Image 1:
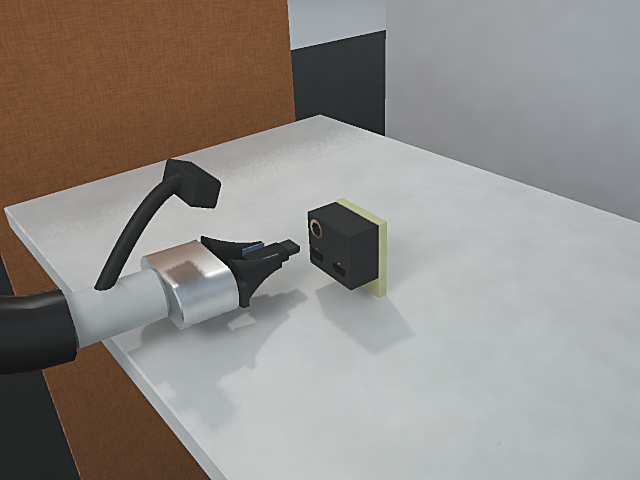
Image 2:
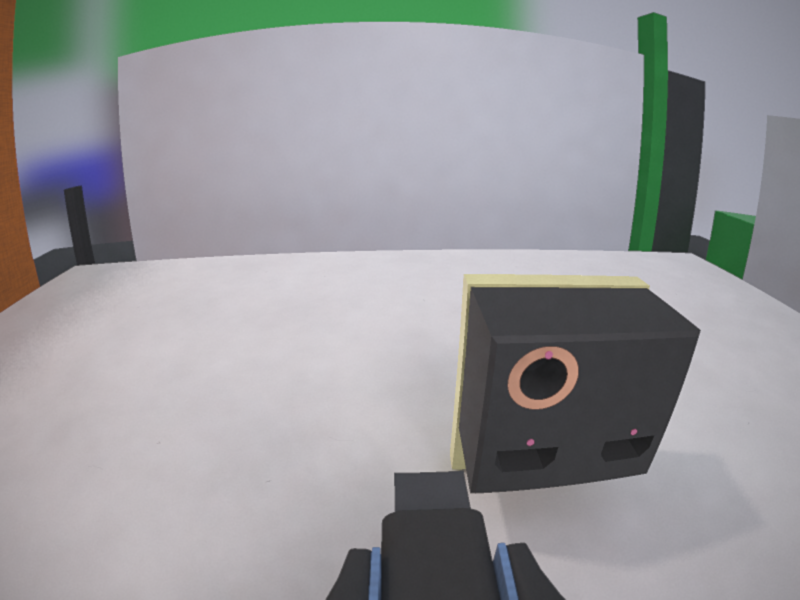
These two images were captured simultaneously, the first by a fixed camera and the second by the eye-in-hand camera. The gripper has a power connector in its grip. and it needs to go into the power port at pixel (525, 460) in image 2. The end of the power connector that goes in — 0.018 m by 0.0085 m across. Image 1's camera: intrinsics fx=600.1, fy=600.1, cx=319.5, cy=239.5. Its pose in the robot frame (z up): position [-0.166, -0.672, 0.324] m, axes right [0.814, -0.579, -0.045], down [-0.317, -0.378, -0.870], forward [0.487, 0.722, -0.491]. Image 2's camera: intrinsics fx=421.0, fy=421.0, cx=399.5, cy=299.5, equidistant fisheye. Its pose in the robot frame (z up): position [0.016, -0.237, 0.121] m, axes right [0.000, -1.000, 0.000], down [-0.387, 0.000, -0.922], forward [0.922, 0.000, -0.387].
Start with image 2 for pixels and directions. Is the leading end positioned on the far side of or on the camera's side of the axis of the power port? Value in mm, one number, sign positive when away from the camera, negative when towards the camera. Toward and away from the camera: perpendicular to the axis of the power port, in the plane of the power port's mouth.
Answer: -7.1
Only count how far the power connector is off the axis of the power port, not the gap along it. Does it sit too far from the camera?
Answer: No.
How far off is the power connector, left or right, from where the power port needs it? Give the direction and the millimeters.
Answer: 27.4 mm left
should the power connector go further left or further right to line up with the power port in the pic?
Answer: further right
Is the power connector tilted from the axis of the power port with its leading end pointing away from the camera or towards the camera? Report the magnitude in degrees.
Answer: Away, 1°
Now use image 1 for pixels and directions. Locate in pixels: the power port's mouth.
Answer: x=317, y=255
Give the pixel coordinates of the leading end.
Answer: x=294, y=246
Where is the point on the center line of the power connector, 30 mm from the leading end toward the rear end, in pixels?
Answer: x=268, y=256
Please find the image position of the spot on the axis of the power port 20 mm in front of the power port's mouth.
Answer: x=299, y=262
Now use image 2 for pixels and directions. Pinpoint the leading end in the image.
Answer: x=428, y=482
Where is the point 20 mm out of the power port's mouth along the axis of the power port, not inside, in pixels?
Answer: x=543, y=513
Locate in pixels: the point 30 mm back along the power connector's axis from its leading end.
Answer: x=437, y=578
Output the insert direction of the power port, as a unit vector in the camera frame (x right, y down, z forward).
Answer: [0.00, -0.39, 0.92]
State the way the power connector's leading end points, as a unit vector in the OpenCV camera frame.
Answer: [-0.02, -0.37, 0.93]
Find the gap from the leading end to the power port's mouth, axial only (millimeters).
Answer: 6.8 mm
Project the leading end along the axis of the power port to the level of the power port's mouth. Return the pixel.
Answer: x=427, y=464
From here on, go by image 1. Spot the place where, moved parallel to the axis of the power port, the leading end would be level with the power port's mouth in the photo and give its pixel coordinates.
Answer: x=300, y=243
